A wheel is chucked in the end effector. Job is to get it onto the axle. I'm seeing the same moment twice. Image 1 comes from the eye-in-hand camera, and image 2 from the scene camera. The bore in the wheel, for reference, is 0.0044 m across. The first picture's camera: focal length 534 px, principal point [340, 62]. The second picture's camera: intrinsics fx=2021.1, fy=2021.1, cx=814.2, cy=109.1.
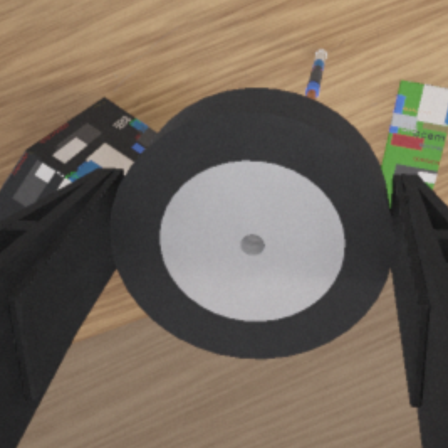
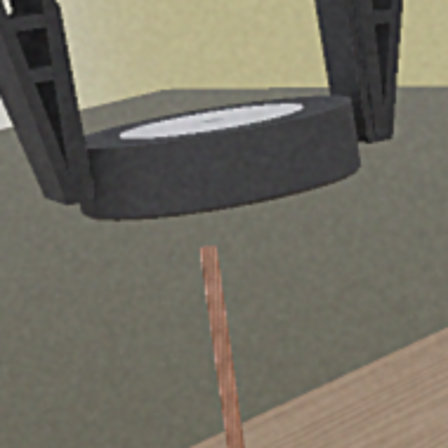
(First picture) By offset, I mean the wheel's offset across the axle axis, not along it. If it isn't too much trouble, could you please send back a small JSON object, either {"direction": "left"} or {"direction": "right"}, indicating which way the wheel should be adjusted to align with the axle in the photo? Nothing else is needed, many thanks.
{"direction": "right"}
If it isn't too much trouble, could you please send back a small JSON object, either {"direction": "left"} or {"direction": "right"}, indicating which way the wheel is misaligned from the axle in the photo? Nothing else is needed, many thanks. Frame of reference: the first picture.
{"direction": "left"}
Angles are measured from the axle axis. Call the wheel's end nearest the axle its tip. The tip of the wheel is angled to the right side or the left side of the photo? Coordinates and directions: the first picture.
It is angled to the left side.
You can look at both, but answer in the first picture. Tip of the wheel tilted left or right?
Left
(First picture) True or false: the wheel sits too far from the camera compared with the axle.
True
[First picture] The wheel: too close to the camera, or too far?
Too far
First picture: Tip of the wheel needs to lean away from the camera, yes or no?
Yes
